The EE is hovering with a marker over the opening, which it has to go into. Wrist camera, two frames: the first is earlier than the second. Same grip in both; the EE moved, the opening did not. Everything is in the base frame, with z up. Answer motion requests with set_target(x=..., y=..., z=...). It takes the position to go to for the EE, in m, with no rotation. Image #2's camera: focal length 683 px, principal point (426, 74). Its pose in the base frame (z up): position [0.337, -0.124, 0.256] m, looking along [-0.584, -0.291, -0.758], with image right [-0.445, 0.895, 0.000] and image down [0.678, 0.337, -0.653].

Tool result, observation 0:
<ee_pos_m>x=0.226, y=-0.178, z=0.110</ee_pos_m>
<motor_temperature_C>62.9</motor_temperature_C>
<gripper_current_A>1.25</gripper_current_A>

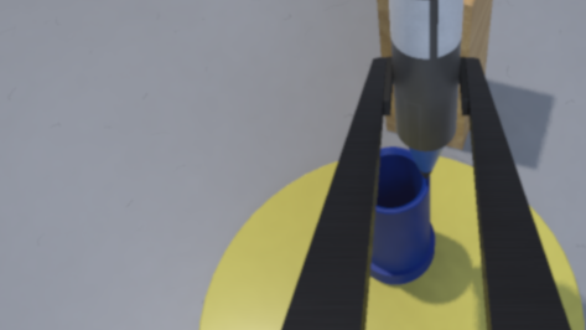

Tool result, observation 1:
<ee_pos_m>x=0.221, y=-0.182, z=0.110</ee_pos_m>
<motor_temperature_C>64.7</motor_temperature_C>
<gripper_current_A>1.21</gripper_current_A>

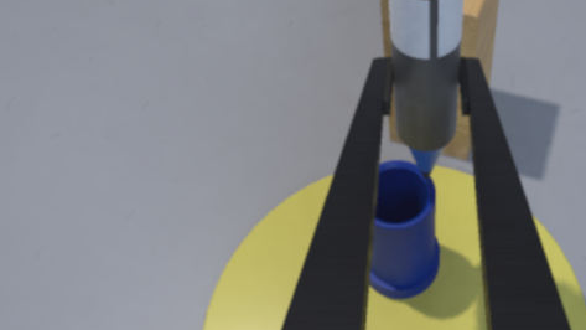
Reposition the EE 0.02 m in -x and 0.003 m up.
set_target(x=0.201, y=-0.182, z=0.113)
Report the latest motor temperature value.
64.7 C
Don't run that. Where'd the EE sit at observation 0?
x=0.226, y=-0.178, z=0.110
